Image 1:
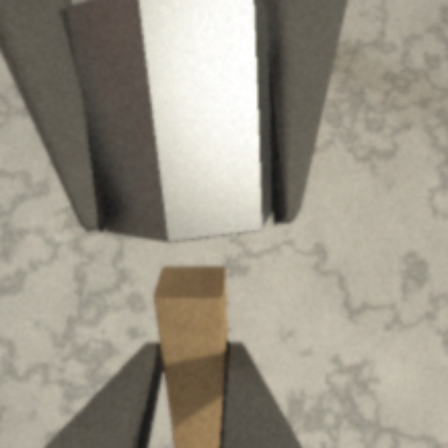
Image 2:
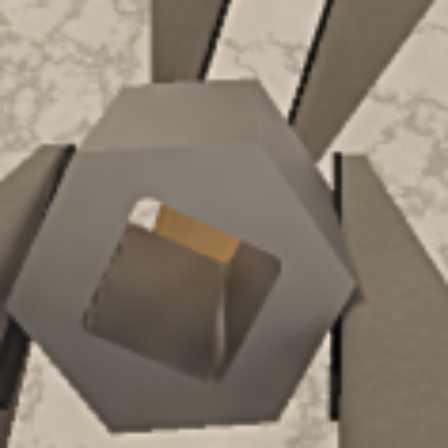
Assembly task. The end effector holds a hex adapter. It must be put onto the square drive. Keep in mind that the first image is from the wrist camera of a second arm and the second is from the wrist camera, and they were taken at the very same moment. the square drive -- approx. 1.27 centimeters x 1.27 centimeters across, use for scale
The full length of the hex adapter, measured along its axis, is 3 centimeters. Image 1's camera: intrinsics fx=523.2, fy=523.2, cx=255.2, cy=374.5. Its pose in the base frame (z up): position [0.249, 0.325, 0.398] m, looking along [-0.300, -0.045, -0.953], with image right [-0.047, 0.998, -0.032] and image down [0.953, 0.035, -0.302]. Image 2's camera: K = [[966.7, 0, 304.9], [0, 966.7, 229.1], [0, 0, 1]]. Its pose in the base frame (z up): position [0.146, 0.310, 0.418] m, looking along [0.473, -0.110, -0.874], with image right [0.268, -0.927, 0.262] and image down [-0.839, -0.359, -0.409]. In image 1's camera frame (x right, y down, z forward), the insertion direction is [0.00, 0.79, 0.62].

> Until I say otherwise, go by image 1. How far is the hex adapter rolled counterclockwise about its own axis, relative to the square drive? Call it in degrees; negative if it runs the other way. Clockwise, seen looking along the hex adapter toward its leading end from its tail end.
-8.0

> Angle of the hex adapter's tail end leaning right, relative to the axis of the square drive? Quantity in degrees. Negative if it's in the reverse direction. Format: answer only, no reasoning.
-1.2

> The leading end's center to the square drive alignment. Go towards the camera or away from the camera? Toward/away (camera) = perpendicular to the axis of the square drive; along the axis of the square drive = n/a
away

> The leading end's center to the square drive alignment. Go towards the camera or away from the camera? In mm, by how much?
away, 4.1 mm

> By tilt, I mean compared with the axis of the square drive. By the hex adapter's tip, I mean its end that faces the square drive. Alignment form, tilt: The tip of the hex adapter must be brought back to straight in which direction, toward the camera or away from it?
The tip must be brought back 10.7° away from the camera.
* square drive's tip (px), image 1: (191, 281)
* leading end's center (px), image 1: (193, 222)
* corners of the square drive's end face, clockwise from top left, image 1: (162, 266), (225, 266), (222, 297), (152, 297)
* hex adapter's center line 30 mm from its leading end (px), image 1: (172, 8)
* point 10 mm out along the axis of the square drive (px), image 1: (186, 230)
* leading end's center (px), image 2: (200, 192)
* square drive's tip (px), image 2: (209, 215)
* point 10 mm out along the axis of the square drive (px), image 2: (206, 226)
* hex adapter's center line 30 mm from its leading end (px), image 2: (181, 293)
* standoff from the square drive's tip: 13.1 mm
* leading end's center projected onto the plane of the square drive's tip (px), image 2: (205, 182)
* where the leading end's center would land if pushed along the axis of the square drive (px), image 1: (198, 291)
